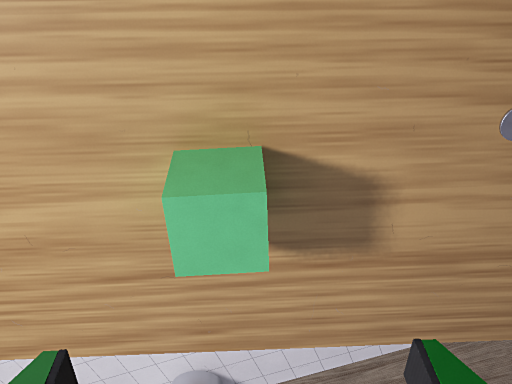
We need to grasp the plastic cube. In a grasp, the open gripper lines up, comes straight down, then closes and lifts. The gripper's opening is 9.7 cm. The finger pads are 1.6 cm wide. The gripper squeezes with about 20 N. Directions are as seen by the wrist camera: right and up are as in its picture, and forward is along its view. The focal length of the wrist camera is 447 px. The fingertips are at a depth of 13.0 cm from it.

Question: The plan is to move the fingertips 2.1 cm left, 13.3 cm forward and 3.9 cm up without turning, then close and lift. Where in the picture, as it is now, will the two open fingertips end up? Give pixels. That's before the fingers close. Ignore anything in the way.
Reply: (131, 211) and (296, 207)

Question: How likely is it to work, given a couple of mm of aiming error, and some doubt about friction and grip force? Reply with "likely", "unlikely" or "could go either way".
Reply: likely
